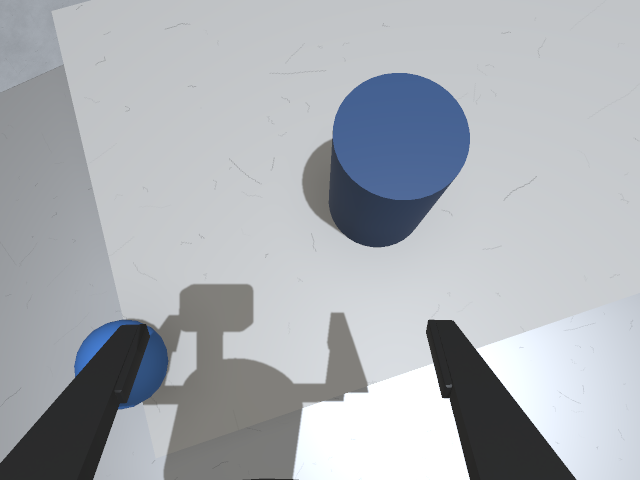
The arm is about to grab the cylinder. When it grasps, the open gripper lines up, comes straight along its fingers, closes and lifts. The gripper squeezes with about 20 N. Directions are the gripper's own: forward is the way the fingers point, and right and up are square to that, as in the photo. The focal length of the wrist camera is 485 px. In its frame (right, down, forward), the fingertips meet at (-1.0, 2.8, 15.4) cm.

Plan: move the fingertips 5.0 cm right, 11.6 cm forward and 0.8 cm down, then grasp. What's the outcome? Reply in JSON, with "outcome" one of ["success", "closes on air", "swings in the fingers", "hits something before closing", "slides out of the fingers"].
{"outcome": "success"}

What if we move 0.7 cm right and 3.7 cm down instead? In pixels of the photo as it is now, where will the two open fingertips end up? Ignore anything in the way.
(191, 398) and (433, 394)

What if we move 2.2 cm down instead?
(163, 373) and (418, 369)

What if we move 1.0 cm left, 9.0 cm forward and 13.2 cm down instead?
(217, 365) and (357, 363)

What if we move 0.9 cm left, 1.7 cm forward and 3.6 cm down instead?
(157, 361) and (383, 358)
